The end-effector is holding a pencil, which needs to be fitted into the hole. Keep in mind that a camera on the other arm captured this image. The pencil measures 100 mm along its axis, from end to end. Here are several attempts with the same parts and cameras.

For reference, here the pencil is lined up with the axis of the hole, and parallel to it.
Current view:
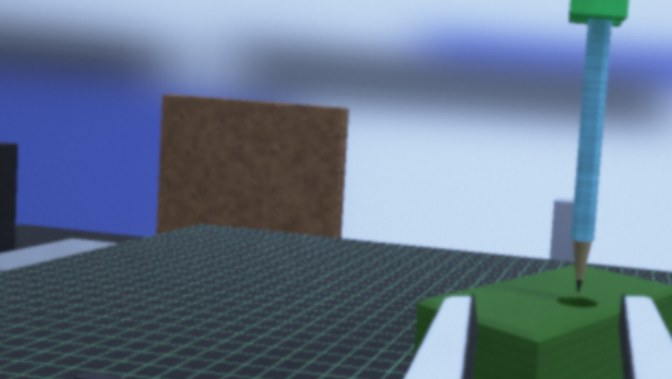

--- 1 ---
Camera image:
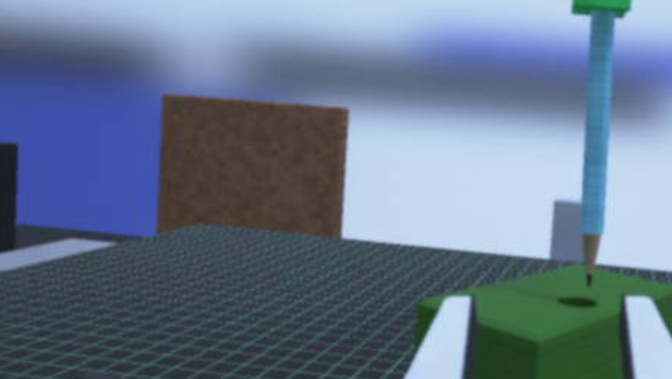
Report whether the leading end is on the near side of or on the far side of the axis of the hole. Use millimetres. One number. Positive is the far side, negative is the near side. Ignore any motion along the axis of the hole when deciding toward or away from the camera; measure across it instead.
-3.3
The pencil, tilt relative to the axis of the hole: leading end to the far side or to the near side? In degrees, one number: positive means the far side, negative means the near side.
-2
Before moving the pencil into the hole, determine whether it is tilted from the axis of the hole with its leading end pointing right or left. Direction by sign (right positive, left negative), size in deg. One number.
+2
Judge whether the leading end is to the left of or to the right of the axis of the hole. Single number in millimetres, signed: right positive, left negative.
+3.0
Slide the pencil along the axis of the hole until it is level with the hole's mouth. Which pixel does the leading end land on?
(587, 305)

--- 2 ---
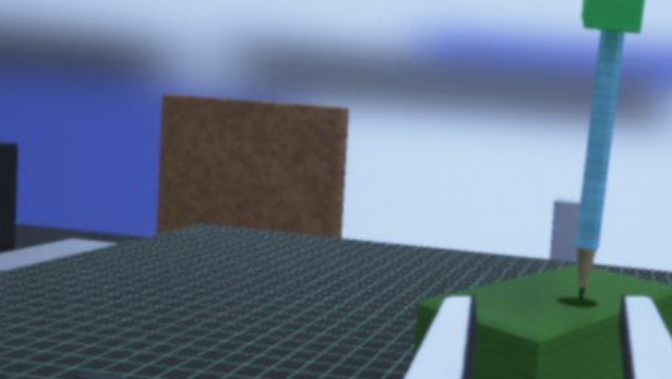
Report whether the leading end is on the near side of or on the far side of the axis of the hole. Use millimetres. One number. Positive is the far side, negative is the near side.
-2.5
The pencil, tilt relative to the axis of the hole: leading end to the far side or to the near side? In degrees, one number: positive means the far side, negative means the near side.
-1
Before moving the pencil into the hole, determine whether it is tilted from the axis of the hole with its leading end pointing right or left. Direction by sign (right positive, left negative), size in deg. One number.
-2
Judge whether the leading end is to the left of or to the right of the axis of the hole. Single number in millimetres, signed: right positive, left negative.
+0.8
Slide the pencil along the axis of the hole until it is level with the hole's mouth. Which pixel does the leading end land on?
(580, 303)

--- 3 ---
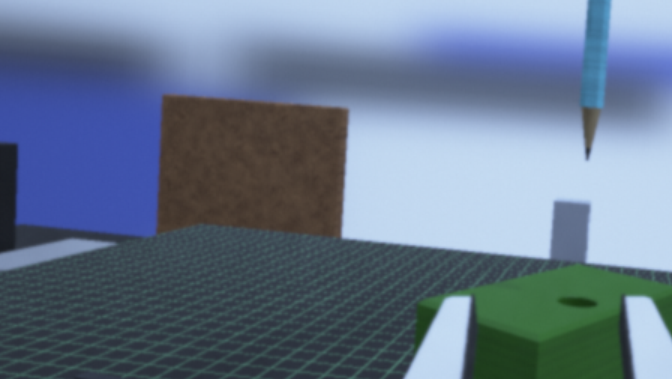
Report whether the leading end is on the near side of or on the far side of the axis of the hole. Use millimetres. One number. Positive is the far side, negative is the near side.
+2.2
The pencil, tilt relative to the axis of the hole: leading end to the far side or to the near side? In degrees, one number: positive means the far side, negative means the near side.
0
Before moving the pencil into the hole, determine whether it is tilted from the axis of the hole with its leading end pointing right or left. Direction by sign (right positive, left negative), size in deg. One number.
0
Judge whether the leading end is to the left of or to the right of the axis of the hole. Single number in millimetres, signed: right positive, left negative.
-0.5
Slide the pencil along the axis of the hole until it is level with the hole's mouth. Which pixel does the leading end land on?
(576, 299)

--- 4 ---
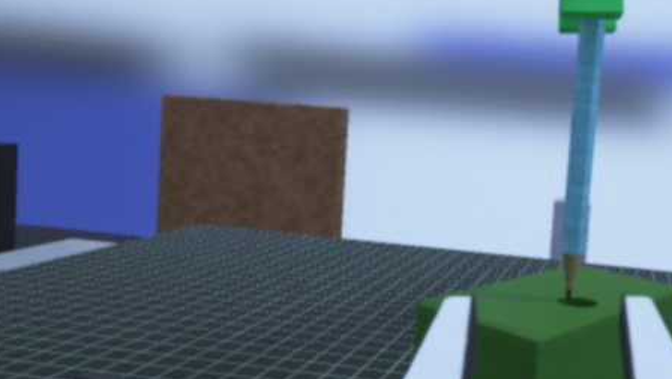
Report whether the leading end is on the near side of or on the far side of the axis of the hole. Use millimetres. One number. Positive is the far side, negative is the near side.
-1.1
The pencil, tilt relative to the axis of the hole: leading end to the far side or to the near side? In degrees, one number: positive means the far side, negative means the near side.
+9
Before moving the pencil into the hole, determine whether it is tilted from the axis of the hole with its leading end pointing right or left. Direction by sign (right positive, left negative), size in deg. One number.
-1
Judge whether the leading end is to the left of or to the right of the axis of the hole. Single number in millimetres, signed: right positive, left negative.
-2.9
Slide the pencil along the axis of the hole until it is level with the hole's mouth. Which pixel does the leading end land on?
(568, 301)

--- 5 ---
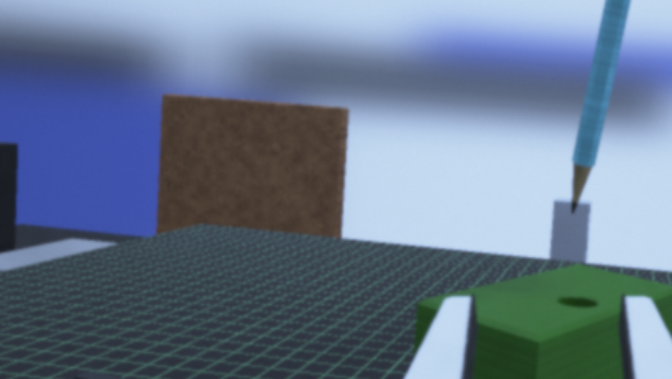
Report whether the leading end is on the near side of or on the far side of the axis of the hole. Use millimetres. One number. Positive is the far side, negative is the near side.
+3.9
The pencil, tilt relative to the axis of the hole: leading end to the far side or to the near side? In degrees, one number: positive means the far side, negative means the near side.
+11
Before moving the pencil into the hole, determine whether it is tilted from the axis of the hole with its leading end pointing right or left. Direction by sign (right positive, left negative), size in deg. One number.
-7
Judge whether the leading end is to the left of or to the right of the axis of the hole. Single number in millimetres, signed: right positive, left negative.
-3.6
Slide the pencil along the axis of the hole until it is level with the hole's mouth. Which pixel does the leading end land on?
(566, 296)

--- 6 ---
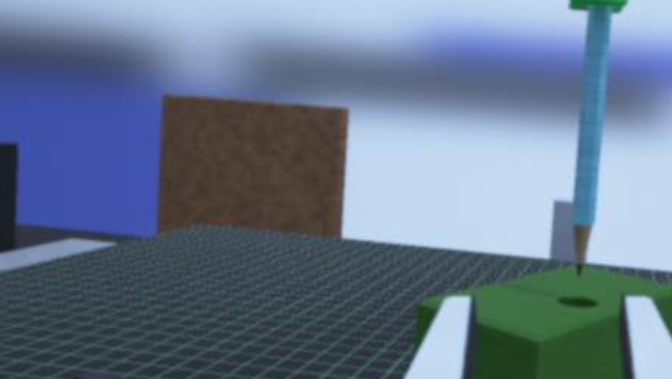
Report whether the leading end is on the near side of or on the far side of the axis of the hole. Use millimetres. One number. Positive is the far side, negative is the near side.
+2.2
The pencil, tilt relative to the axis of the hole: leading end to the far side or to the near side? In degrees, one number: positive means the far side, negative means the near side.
0
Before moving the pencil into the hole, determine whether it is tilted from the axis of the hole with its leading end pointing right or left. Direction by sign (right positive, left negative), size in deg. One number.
0
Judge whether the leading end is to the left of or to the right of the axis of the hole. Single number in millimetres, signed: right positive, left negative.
-0.2
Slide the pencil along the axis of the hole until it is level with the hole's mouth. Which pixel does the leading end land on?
(576, 299)

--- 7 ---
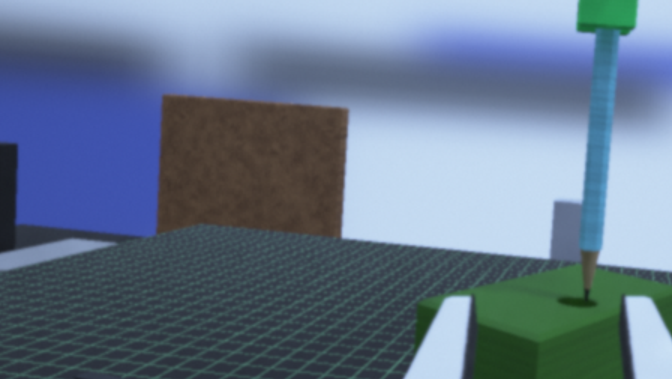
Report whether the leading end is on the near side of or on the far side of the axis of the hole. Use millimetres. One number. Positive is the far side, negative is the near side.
+0.2
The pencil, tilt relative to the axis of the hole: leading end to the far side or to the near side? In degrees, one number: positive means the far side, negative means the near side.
0
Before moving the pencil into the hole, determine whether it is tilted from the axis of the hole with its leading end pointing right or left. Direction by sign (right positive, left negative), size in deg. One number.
0
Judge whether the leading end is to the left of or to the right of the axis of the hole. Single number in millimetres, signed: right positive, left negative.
+2.5
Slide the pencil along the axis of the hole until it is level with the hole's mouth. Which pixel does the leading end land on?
(586, 301)
